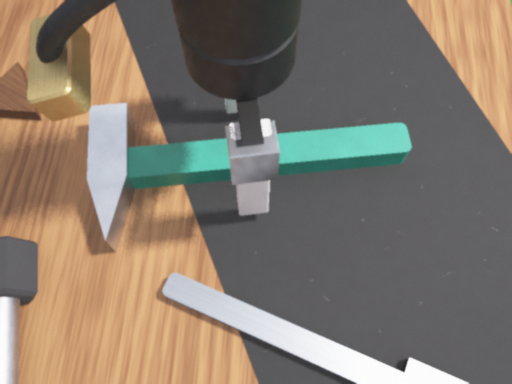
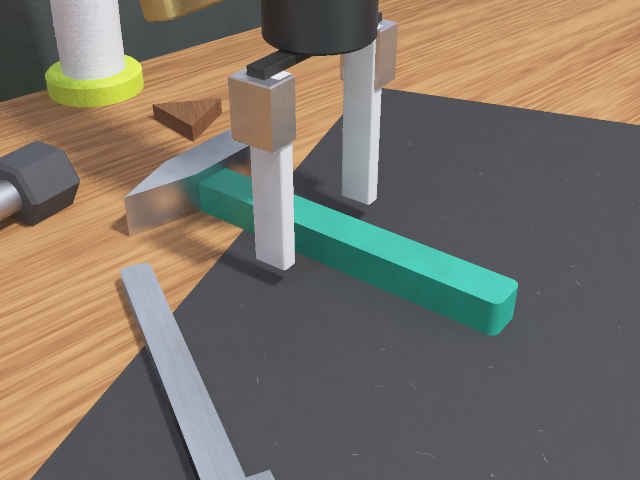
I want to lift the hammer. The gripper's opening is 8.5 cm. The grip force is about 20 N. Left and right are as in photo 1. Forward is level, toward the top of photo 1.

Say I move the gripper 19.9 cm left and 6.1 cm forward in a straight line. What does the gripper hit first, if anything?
The hammer
